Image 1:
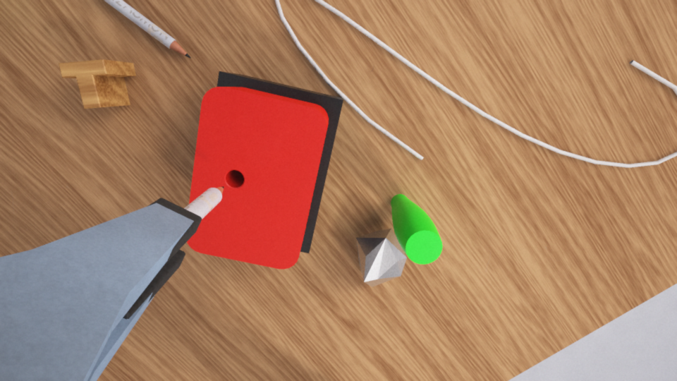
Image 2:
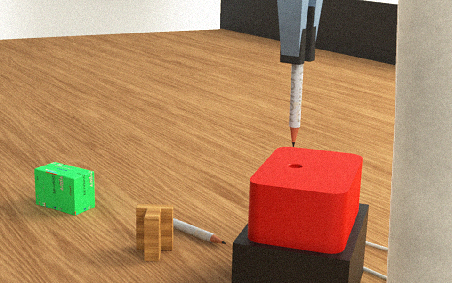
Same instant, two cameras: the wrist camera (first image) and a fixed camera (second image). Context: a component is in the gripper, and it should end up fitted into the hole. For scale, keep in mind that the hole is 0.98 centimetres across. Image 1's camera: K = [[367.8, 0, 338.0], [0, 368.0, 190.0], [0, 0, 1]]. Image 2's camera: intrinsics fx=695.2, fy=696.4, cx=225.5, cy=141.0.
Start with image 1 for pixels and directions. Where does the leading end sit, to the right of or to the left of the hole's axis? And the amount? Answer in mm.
2 mm left

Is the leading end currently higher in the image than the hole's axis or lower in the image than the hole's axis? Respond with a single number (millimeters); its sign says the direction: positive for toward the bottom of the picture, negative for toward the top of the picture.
+1
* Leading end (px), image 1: x=223, y=187
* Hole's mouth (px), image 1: x=234, y=179
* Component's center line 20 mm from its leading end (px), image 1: x=209, y=199
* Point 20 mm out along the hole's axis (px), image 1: x=223, y=189
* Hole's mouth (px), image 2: x=295, y=165
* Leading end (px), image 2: x=293, y=146
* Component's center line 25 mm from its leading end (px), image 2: x=295, y=111
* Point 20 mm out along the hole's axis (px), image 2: x=296, y=138
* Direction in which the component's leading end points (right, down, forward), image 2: [-0.02, 0.96, 0.28]
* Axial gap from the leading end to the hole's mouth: 14 mm
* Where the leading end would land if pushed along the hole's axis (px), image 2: x=292, y=166
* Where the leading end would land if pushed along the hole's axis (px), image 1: x=231, y=180
